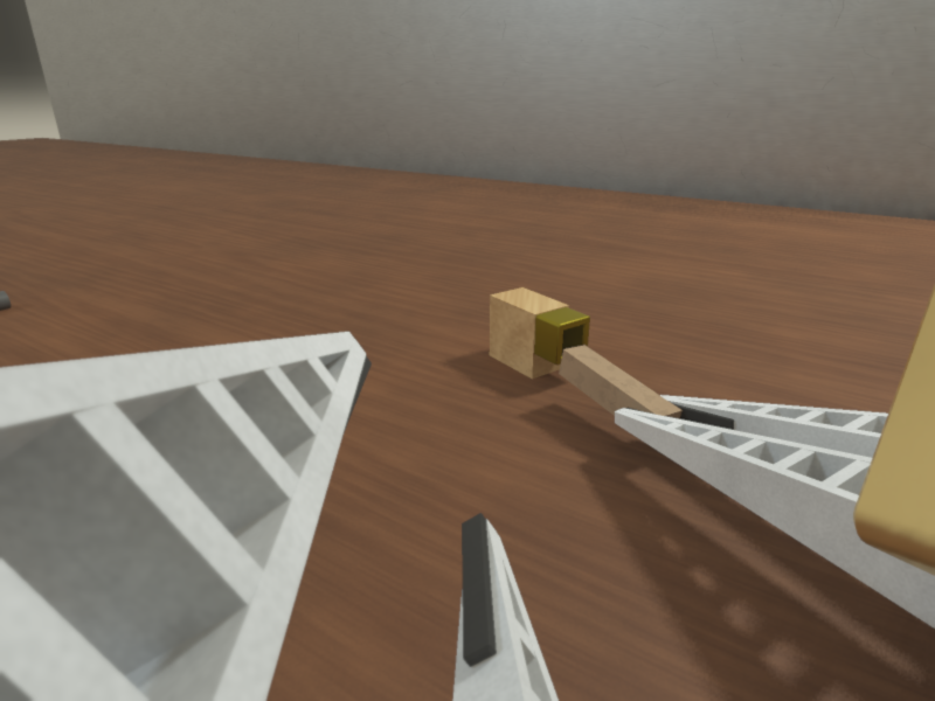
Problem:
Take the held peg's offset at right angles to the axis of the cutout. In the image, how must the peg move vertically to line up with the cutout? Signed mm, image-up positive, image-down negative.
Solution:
+6.8 mm
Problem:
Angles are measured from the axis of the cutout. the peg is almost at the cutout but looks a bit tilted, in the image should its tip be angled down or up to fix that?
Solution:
its tip should be angled down.
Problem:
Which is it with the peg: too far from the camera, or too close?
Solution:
Too close to the camera, 8.8 mm.
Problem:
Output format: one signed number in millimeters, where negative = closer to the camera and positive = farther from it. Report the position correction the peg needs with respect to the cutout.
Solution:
8.8
